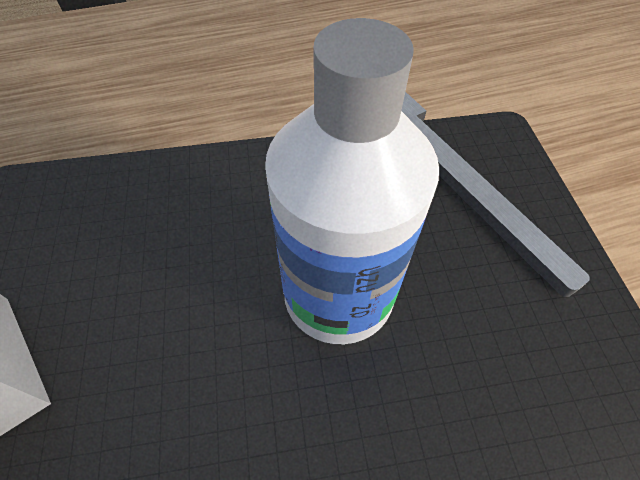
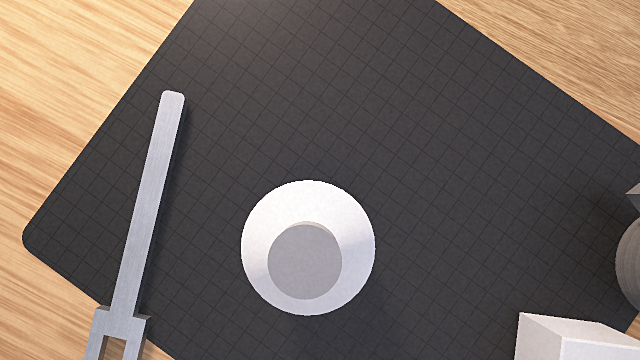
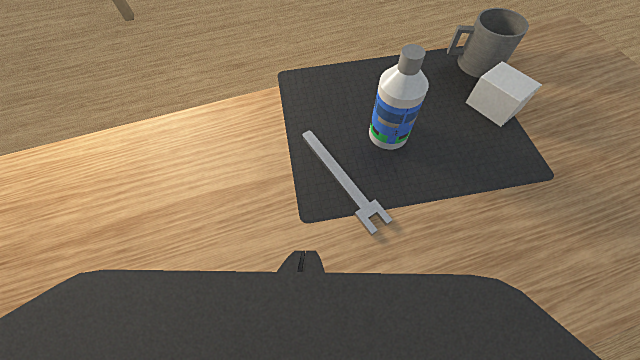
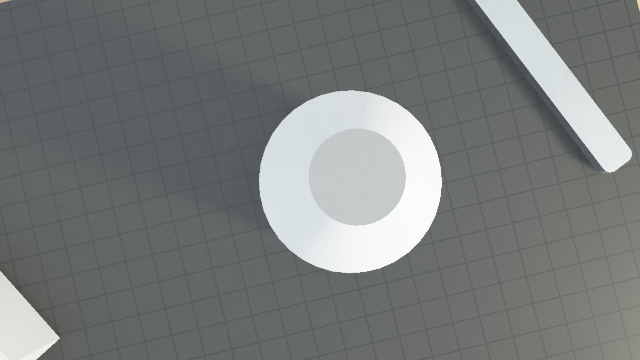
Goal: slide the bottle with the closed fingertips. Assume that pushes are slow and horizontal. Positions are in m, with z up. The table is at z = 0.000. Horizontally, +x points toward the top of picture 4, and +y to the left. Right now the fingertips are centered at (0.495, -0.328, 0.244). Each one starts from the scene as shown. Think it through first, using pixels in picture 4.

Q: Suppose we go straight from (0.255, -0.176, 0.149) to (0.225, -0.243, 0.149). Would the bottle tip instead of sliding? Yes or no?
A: Center of mass: (345, 184)
Path: (181, 80) to (408, 180)
The push is 0.149 m up, and the edge of the base is 0.032 m past the center of mass.
Tipping takes table friction over about 0.2, and most tables have more.
Answer: Yes

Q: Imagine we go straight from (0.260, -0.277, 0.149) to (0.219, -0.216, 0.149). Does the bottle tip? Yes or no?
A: Center of mass: (345, 184)
Path: (523, 63) to (315, 201)
The push is 0.149 m up, and the edge of the base is 0.032 m past the center of mass.
Tipping takes table friction over about 0.2, and most tables have more.
Answer: Yes
